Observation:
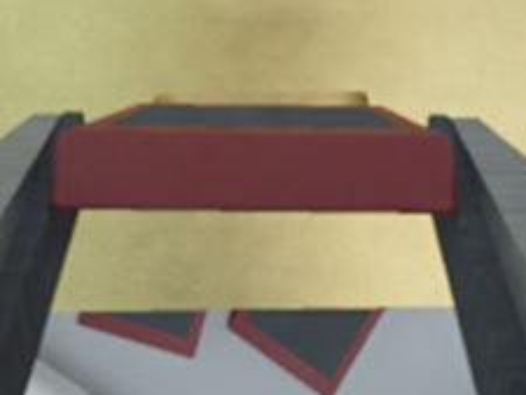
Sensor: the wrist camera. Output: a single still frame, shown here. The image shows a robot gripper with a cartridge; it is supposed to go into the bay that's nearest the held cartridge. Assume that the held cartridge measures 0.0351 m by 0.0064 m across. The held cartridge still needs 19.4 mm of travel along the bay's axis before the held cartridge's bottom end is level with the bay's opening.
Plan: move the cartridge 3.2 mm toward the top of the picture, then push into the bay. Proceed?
No. That move goes the wrong way. Swing the cartridge's rear end 10° toward the bottom of the picture, pivoting on its leading end. Move the cartridge 3.2 mm toward the bottom of the picture. Then guide it straight in.
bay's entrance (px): (260, 115)
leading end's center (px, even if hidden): (260, 128)
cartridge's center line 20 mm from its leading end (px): (256, 147)
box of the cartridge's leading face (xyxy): [135, 106, 385, 151]
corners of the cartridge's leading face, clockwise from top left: (137, 106), (383, 108), (385, 151), (135, 148)
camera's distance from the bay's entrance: 12.1 cm
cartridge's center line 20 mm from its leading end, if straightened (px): (258, 180)
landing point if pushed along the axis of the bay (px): (260, 95)
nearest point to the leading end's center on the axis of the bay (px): (259, 153)
